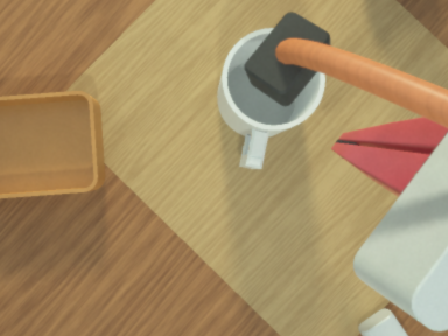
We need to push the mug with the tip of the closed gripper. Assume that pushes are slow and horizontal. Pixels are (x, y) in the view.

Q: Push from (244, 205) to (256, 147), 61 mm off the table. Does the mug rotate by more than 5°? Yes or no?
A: No
